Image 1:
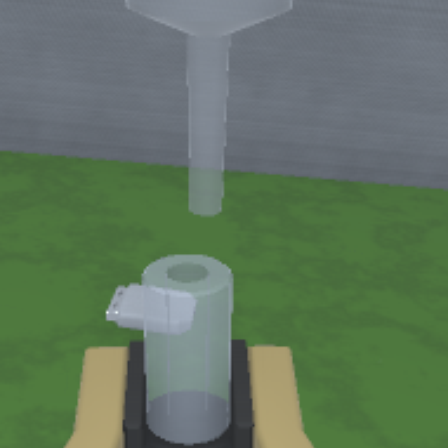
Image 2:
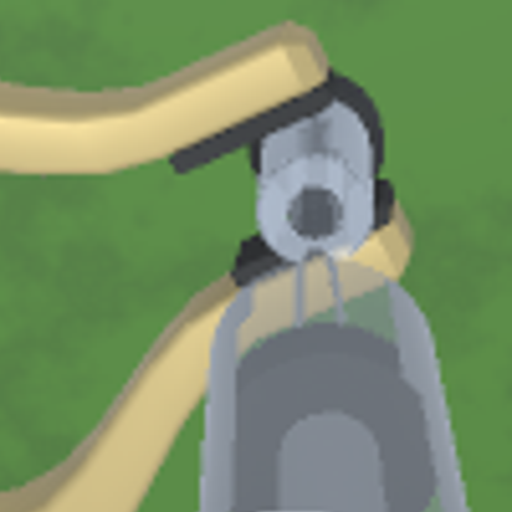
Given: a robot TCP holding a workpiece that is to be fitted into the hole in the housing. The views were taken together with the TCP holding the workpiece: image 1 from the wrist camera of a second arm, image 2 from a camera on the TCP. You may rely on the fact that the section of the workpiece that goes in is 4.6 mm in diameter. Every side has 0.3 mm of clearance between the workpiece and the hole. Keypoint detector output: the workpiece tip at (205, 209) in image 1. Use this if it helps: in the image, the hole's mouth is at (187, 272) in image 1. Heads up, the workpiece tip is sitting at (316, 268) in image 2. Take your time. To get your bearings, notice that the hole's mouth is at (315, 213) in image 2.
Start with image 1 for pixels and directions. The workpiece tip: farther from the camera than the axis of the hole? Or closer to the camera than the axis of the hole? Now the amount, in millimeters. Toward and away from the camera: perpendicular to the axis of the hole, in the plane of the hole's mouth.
Closer, 1.0 mm

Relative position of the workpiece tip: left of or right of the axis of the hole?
Right

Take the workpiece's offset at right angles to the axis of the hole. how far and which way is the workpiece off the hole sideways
2.2 mm right
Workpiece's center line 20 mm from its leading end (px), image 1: (208, 39)
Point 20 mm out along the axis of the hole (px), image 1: (186, 115)
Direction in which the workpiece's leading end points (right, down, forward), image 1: [0.00, 0.90, 0.43]
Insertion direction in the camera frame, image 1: [0.01, 0.89, 0.45]
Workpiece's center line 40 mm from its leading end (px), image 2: (328, 447)
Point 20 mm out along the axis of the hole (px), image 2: (314, 283)
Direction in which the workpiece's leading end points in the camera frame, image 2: [-0.05, -0.36, 0.93]
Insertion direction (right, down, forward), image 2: [-0.03, -0.36, 0.93]
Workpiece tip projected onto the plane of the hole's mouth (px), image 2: (316, 238)
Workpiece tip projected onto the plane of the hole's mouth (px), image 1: (205, 276)

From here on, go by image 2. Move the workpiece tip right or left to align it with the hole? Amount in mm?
Left, 0.1 mm
